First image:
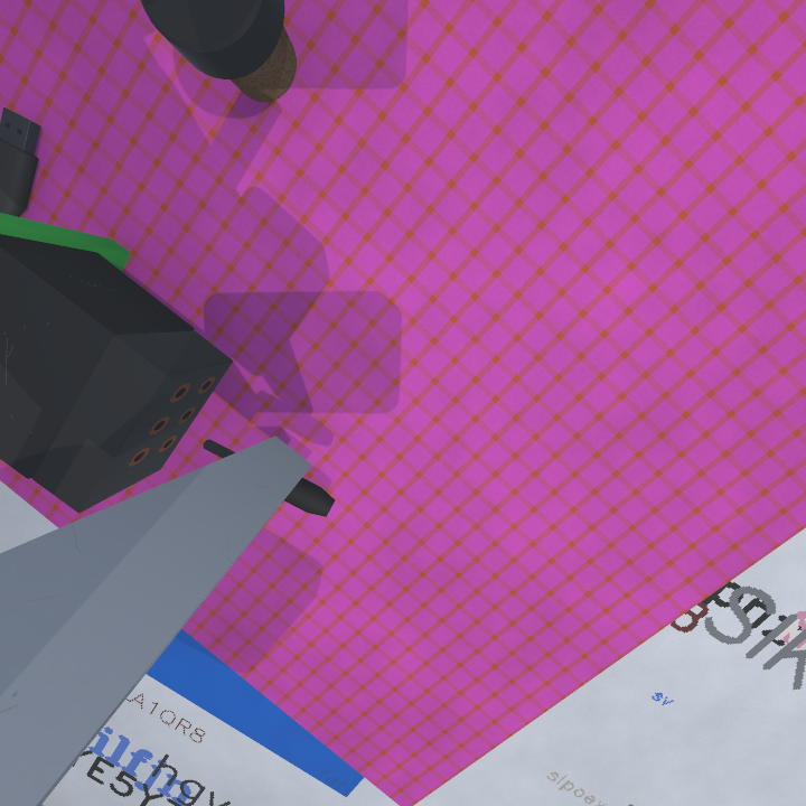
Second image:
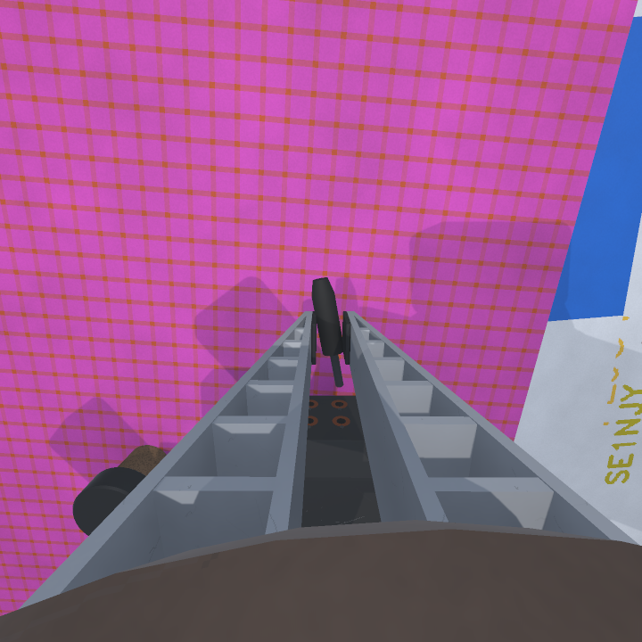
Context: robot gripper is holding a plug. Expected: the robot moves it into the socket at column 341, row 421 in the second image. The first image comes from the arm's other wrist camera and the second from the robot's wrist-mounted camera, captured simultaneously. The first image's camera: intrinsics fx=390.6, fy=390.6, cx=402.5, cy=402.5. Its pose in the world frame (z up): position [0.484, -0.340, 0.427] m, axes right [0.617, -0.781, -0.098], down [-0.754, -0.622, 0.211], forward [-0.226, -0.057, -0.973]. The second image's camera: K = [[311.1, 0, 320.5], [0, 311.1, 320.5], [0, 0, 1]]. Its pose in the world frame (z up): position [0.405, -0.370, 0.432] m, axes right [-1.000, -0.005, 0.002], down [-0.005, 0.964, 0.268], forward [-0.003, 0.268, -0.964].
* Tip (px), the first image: (205, 443)
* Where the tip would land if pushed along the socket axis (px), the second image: (339, 412)
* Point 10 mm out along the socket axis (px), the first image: (182, 443)
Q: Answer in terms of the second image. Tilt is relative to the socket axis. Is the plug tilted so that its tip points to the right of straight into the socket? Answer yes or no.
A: yes
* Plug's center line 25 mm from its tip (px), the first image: (265, 474)
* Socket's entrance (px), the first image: (159, 425)
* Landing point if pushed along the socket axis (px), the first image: (174, 419)
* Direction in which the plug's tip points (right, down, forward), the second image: [0.18, 0.95, 0.25]
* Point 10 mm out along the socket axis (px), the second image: (341, 402)
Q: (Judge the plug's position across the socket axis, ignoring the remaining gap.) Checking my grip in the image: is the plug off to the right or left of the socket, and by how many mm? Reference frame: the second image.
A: Left, 1 mm
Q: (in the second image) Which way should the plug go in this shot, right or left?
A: It should go right.
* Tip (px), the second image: (339, 386)
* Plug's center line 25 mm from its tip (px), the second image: (330, 337)
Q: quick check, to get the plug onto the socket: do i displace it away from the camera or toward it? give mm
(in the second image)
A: toward the camera, 7 mm
